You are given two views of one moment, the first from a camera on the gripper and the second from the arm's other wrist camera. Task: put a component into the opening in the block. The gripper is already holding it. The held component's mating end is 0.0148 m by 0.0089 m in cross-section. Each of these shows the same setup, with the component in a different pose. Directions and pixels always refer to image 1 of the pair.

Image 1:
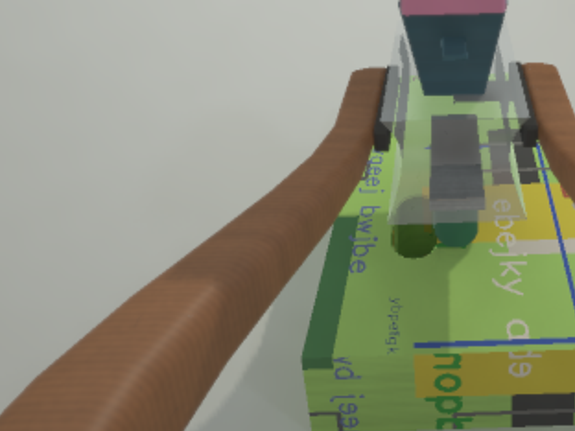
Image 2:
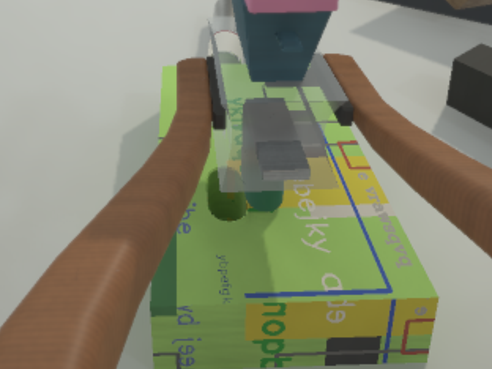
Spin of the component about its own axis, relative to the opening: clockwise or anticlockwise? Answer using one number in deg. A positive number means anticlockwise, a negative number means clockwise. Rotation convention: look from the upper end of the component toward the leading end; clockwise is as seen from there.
0
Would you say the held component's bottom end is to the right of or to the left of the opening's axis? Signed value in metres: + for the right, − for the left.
0.008
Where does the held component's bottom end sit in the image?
[456, 217]
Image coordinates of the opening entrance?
[415, 224]
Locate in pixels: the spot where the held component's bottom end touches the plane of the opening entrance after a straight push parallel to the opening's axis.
[456, 222]

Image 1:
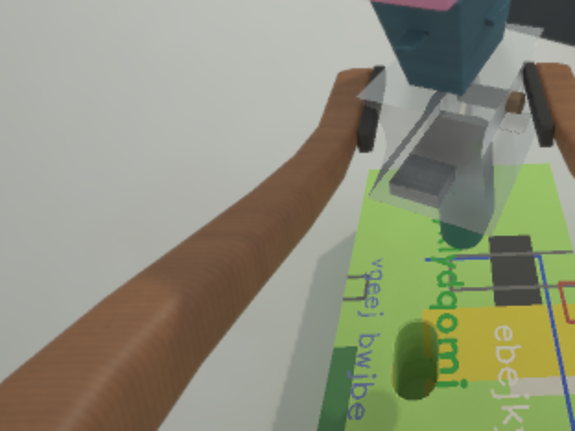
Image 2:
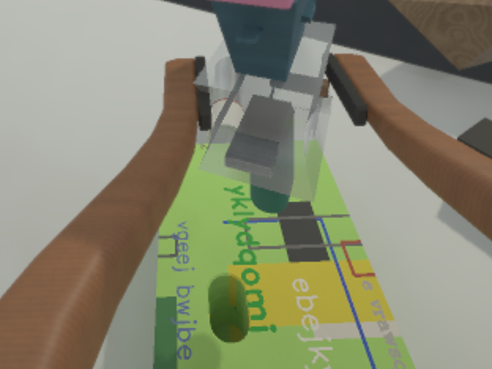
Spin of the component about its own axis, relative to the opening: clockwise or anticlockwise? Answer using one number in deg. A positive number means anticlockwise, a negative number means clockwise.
-24
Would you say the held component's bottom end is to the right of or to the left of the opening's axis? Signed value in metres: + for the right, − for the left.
0.012
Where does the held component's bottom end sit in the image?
[468, 220]
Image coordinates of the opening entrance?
[415, 357]
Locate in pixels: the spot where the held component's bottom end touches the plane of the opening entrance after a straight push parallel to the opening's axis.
[471, 317]
